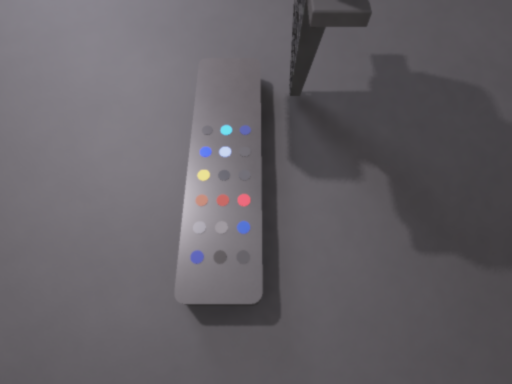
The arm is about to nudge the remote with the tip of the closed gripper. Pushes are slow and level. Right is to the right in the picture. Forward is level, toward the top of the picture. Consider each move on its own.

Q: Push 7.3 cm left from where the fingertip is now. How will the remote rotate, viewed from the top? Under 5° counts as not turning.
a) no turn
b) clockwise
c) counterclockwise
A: c

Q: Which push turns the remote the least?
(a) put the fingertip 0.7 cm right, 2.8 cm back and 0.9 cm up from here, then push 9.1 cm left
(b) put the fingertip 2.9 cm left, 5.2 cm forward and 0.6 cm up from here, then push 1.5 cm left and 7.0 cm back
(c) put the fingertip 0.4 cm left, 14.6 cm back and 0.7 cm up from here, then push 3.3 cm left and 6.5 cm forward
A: (b)

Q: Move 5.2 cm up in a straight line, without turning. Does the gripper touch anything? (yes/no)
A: no

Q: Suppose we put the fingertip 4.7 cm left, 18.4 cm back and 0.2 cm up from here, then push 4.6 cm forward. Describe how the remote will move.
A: It slides along with almost no turn.

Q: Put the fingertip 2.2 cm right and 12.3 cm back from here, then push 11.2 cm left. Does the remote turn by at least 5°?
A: Yes

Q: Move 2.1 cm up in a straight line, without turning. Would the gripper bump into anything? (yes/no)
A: no

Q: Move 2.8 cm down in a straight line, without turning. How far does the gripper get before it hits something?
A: About 0.6 cm

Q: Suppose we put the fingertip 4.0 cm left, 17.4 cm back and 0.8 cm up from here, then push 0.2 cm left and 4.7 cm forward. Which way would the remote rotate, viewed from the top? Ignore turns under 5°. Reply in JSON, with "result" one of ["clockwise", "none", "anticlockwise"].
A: {"result": "none"}

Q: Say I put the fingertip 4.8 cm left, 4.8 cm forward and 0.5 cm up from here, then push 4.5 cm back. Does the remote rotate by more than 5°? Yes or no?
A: No

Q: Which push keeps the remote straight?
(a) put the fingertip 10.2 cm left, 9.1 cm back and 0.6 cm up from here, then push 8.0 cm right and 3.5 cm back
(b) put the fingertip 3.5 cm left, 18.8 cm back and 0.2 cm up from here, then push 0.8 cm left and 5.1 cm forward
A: (b)

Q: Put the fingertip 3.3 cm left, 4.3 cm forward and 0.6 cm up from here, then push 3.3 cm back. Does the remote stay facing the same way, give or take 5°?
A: Yes

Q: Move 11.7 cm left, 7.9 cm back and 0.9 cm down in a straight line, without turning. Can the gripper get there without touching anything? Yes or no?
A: No

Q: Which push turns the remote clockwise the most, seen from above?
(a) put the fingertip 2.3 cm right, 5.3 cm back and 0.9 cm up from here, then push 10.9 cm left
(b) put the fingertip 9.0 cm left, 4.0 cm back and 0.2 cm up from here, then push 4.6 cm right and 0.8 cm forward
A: (b)

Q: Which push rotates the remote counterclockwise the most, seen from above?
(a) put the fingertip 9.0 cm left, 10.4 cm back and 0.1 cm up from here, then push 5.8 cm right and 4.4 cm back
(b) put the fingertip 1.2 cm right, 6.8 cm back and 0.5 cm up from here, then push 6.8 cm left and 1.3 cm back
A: (a)
